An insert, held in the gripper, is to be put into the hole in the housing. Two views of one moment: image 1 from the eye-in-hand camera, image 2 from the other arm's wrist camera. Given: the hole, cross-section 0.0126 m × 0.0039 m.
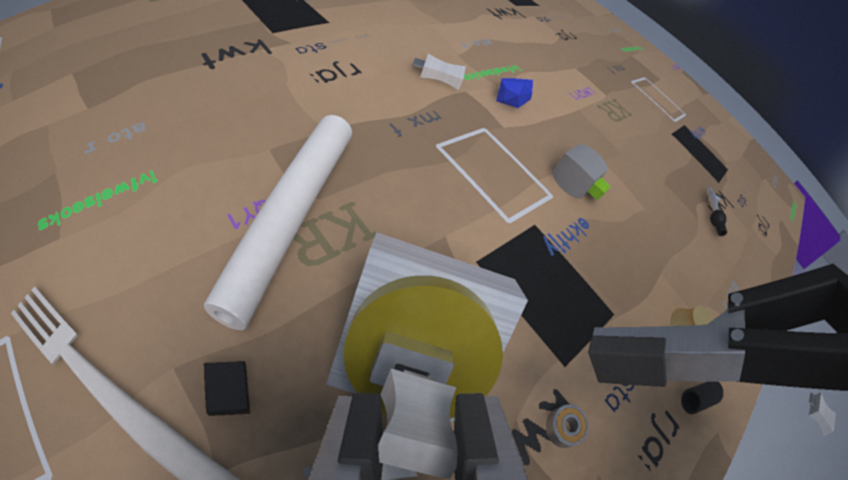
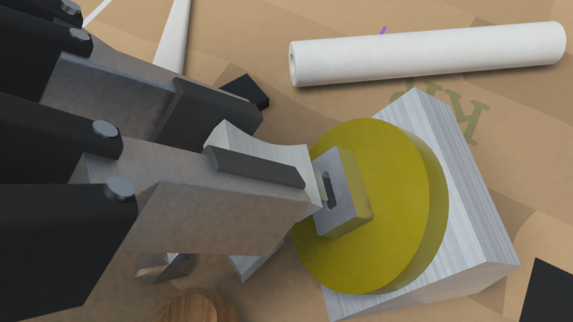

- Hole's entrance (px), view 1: (411, 373)
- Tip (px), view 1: (418, 376)
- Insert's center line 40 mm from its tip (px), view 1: (418, 456)
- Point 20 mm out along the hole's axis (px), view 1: (410, 406)
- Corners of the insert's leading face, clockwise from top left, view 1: (404, 369), (433, 378), (431, 383), (402, 375)
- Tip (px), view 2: (321, 187)
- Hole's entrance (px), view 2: (327, 190)
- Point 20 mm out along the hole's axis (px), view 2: (283, 180)
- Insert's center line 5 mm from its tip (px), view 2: (311, 184)
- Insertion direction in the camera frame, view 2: [0.73, 0.19, 0.66]
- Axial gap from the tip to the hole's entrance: 6 mm
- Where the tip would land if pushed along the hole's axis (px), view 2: (335, 190)
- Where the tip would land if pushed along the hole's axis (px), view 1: (418, 367)
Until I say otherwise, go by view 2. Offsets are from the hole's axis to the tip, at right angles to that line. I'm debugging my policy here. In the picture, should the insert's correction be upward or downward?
Downward
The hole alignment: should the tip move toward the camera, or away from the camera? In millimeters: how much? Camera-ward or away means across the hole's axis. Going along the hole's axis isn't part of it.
Away, 3 mm
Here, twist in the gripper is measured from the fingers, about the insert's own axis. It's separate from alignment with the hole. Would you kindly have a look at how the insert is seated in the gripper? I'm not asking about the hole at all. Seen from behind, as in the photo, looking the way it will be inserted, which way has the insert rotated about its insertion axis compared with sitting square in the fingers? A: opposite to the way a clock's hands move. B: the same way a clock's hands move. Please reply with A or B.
B
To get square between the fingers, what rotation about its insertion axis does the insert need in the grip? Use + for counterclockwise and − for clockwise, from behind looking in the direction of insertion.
19°
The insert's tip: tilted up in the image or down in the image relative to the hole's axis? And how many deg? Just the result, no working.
0 degrees
